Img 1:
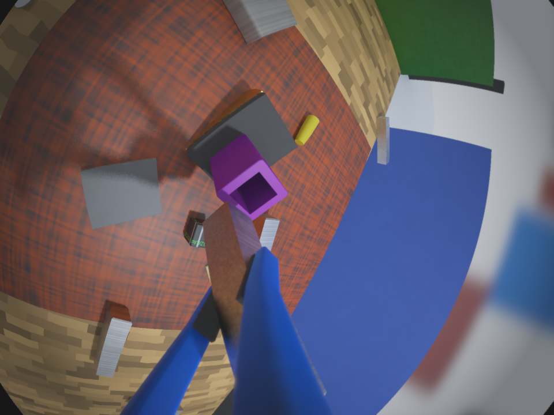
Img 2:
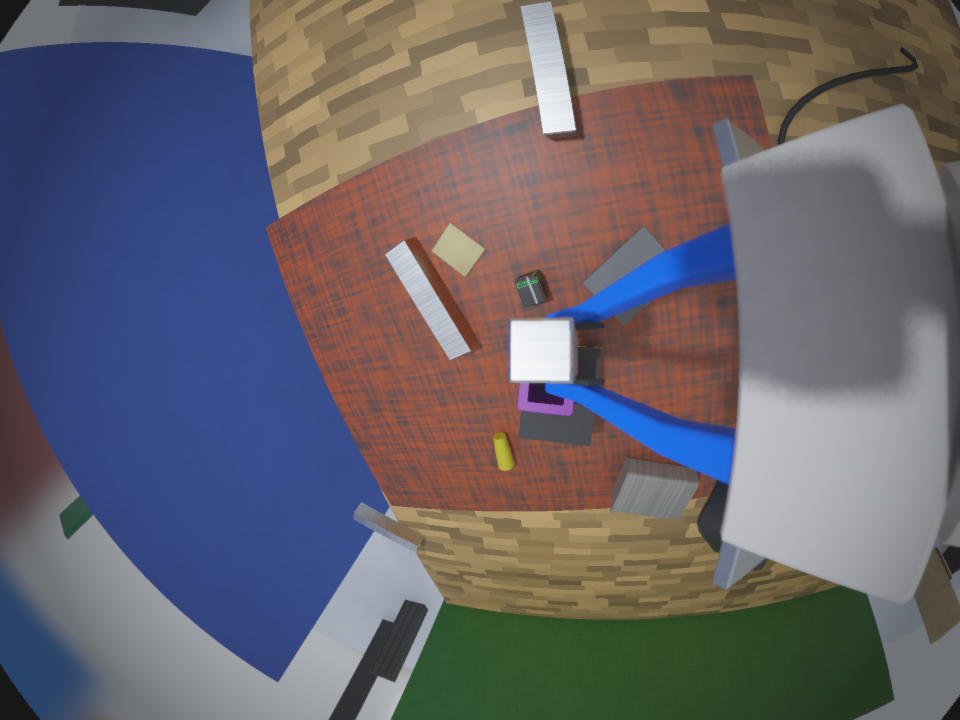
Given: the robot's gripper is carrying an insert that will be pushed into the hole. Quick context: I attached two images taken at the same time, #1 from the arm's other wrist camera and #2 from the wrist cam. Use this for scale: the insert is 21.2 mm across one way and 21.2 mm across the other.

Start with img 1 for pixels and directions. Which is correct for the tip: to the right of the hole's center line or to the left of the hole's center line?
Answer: Left

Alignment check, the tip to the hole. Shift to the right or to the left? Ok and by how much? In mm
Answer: Right, 21.5 mm

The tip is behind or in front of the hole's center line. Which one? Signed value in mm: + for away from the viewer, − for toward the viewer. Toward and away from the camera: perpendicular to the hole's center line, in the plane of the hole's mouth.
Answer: 0.4

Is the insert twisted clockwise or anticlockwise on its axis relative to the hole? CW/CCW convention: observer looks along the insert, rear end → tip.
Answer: Anticlockwise

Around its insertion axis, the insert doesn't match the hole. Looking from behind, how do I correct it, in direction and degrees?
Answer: Clockwise by 5°
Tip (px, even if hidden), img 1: (226, 219)
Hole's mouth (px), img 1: (254, 194)
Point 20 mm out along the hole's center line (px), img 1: (263, 213)
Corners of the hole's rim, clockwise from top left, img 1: (228, 194), (259, 171), (277, 194), (250, 214)
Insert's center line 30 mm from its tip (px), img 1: (236, 258)
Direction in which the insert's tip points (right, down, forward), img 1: [-0.35, -0.60, 0.72]
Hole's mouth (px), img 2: (547, 385)
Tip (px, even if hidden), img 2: (560, 355)
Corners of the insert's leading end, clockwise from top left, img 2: (544, 340), (575, 340), (575, 371), (544, 371)
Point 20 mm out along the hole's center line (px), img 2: (543, 388)
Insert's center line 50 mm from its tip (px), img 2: (553, 353)
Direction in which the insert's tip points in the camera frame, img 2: [0.25, 0.02, 0.97]
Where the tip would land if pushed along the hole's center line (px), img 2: (561, 355)
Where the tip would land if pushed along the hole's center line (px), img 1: (223, 206)
